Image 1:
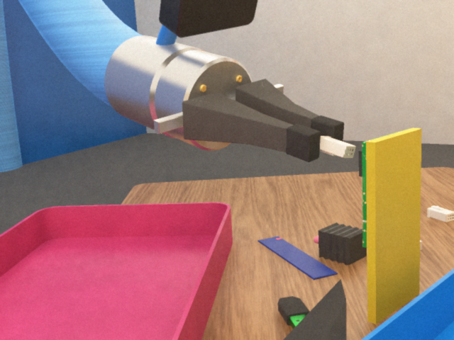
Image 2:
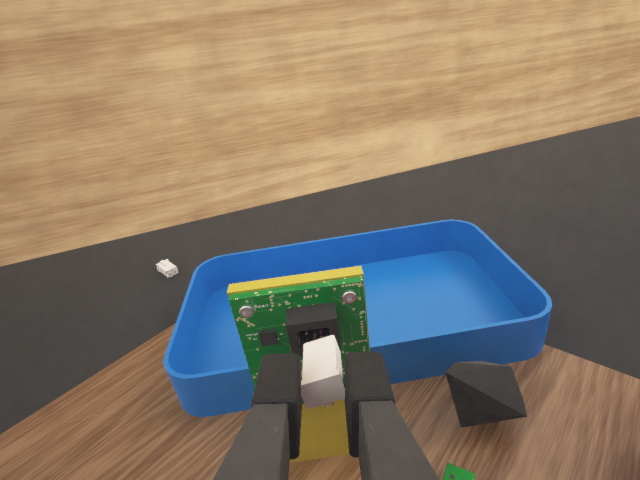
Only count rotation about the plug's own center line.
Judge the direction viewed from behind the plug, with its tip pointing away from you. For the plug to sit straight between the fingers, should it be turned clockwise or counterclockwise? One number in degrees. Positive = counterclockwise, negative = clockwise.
-18
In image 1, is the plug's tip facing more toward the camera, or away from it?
Toward
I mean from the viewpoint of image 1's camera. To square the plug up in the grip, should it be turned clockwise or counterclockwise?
Counterclockwise
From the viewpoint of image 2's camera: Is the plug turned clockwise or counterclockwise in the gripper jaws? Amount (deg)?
18° counterclockwise
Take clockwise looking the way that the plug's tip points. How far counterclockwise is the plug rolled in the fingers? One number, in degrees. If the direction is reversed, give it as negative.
18
